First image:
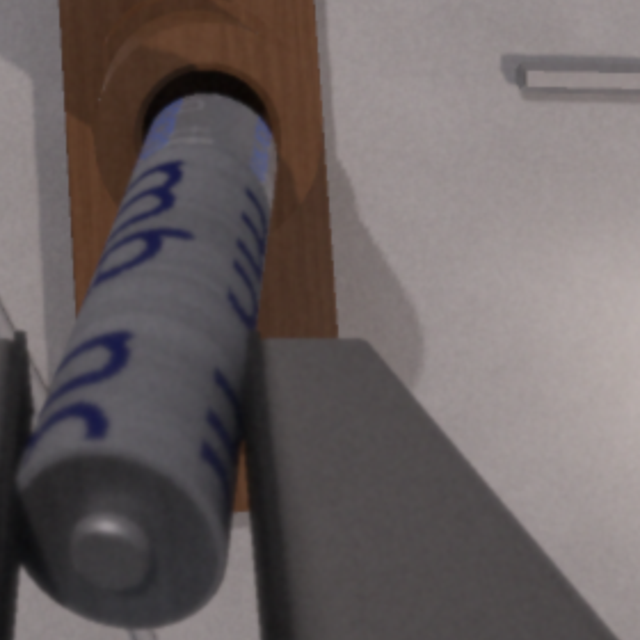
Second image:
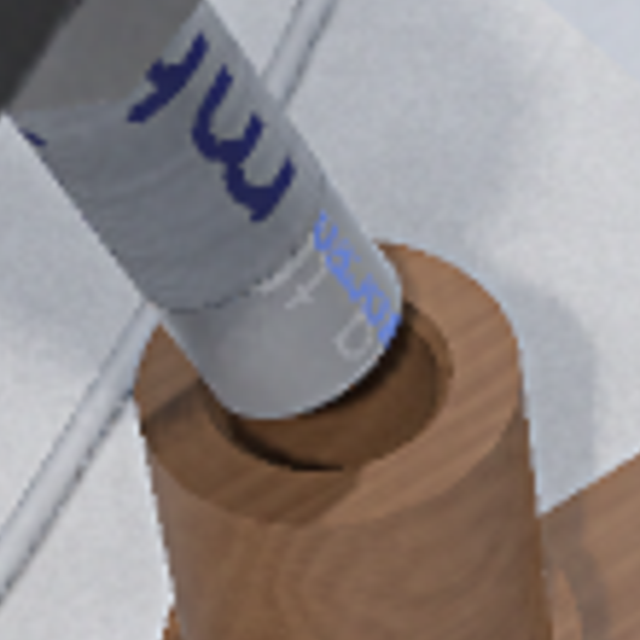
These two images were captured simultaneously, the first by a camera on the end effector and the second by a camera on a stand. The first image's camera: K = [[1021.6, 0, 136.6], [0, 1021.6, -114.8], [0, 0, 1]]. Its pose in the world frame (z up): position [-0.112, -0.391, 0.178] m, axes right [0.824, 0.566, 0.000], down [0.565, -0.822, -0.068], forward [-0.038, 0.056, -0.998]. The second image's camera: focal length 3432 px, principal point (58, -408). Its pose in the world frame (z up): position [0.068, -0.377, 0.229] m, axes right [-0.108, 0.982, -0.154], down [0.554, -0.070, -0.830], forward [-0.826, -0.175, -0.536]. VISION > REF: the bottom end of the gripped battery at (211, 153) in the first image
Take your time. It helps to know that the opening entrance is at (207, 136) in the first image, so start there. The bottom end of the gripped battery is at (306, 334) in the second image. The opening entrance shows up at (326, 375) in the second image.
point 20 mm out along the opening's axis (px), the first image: (222, 174)
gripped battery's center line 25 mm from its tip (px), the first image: (175, 295)
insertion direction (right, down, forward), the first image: [0.00, 0.07, 1.00]
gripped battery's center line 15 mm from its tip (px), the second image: (197, 182)
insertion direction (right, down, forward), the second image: [0.15, 0.83, 0.54]
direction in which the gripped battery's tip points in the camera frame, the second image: [0.50, 0.74, 0.45]
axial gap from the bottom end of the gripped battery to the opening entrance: 0.0045 m
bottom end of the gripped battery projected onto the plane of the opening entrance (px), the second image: (314, 383)
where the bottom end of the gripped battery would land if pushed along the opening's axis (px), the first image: (208, 145)

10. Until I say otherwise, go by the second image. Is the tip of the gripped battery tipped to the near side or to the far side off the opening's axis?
near side

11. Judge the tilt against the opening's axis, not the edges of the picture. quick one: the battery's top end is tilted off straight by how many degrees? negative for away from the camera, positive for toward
-2.8°

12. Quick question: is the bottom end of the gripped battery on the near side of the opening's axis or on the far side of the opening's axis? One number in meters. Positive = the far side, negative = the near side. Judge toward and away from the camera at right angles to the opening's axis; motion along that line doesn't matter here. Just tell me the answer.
-0.0005

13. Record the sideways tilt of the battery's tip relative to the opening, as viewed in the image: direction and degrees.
Right, 20.7°

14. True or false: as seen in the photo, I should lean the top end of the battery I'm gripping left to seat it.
False

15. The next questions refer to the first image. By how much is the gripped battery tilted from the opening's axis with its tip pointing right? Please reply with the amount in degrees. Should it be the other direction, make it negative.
11.1

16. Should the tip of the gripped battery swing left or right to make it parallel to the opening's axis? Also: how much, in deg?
11.1° left
